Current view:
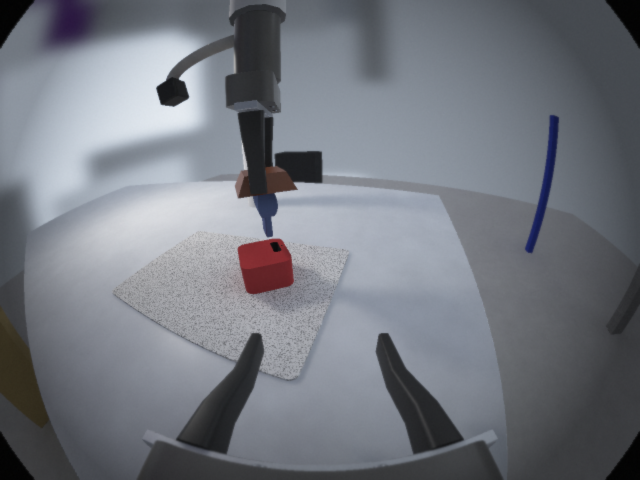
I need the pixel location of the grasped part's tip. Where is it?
x=268, y=232

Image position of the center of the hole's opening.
x=275, y=246

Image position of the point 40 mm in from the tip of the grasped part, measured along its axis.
x=264, y=198

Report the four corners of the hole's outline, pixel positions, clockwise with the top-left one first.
x=269, y=242, x=277, y=241, x=282, y=250, x=274, y=252

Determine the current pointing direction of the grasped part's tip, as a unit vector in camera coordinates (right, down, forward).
[0.01, 0.89, 0.45]

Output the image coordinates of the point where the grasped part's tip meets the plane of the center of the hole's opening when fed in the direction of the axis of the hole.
x=269, y=246

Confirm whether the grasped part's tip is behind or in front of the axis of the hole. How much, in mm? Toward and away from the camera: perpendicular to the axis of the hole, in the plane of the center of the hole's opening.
Can't tell exactly from this view: probably between 7.0 mm in front and 4.0 mm behind. I'd look again from closer, or from another side.

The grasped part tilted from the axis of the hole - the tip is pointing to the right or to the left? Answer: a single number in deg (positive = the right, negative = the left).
0

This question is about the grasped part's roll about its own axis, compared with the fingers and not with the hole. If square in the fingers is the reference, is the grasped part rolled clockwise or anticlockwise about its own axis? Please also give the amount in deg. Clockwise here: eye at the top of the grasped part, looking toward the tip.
Anticlockwise, 17°

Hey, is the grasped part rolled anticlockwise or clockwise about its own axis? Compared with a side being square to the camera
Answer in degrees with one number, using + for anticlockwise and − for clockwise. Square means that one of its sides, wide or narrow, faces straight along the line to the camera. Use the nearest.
+9

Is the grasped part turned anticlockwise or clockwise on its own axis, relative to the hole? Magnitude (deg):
Anticlockwise, 1°
